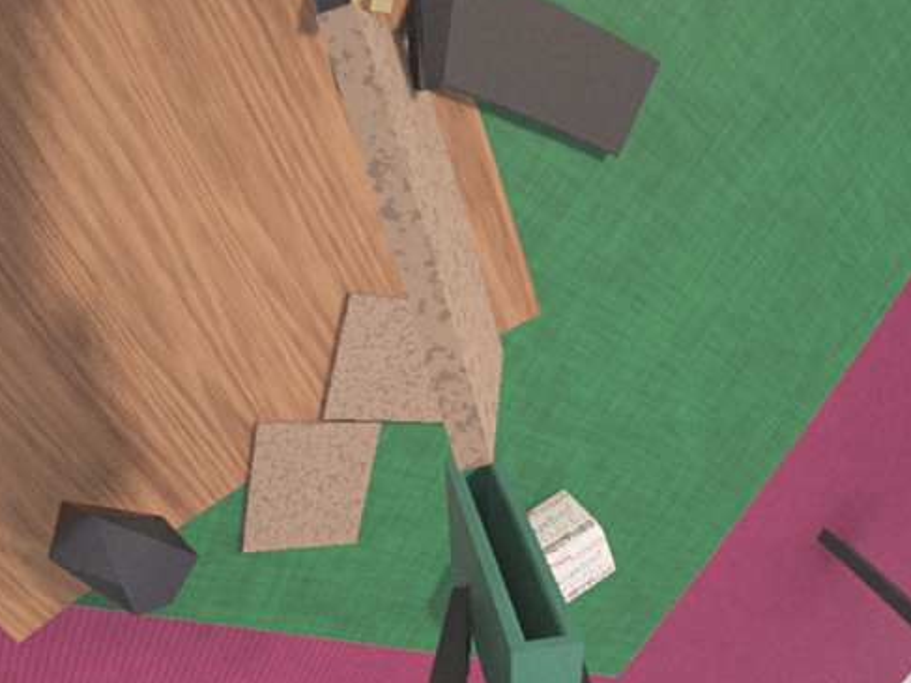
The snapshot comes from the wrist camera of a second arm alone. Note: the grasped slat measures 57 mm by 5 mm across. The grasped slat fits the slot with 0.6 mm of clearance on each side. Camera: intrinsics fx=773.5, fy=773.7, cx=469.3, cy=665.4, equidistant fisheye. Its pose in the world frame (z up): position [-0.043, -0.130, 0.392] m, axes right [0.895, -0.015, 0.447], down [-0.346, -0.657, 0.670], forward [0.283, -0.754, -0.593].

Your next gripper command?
Tilt the grasped slat's rear end 13 degrees to the right and 6 degrees toward the viewer, pivoting on its leading end. Twist it 14 degrees anticlockwise, as seen from its rear end. Shift the grasped slat 2.7 mm to the right and 6.0 mm toward the viewer. Then slide it straight in.
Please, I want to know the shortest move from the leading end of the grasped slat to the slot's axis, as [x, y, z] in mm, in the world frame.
[-0.3, 0.5, 6.5]
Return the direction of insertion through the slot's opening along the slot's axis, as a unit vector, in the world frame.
[-0.02, -1.00, 0.08]
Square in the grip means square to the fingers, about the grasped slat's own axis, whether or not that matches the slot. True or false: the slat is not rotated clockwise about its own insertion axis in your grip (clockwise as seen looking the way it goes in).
False
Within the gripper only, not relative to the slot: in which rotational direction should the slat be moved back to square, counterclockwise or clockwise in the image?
Counterclockwise
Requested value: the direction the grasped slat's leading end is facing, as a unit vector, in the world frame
[0.14, -0.95, 0.26]
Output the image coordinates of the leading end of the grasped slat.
(485, 400)
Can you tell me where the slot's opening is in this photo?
(503, 533)
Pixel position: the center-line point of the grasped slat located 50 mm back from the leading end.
(404, 122)
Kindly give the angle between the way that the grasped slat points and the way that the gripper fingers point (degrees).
14 degrees
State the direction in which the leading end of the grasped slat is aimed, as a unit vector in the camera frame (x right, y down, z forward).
[0.26, 0.76, 0.60]
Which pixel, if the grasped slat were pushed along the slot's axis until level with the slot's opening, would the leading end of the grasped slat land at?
(488, 516)
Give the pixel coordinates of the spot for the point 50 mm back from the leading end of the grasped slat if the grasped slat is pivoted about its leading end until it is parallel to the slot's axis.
(475, 112)
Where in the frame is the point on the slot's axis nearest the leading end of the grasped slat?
(501, 414)
